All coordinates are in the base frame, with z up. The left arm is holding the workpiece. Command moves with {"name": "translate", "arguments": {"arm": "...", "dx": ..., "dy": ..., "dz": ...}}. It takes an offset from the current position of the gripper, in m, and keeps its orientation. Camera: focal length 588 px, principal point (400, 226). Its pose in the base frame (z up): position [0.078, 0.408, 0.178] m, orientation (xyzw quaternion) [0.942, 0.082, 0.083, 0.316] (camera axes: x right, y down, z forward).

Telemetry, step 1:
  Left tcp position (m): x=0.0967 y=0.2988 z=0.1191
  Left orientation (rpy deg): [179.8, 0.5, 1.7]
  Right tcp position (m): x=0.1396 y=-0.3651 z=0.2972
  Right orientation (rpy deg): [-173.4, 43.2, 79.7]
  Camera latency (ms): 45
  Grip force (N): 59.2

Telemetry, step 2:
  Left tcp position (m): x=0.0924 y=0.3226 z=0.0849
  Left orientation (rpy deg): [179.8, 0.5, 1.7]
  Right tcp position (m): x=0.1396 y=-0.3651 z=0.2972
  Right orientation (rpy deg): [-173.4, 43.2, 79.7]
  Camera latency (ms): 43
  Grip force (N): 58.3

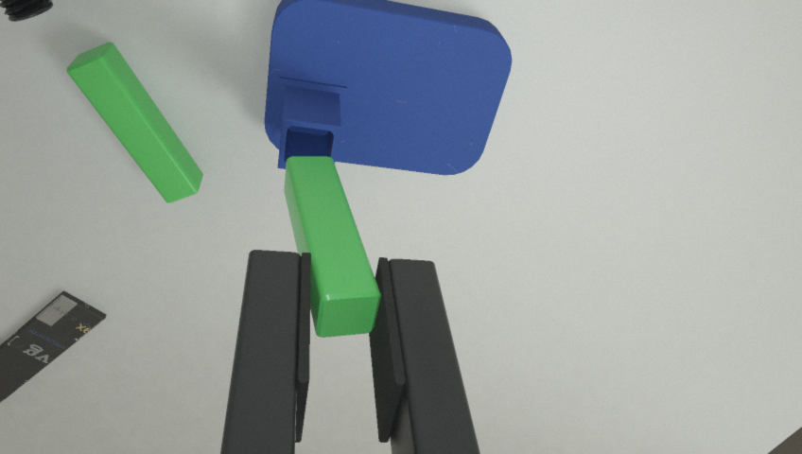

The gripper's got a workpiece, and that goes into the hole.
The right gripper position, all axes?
x=0.1396 y=-0.3651 z=0.2972
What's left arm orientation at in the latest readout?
[179.8, 0.5, 1.7]
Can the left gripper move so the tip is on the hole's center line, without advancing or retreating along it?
{"name": "translate", "arguments": {"arm": "left", "dx": -0.0002, "dy": 0.0009, "dz": 0.0000}}
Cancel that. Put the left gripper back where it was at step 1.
{"name": "translate", "arguments": {"arm": "left", "dx": 0.0043, "dy": -0.0238, "dz": 0.0342}}
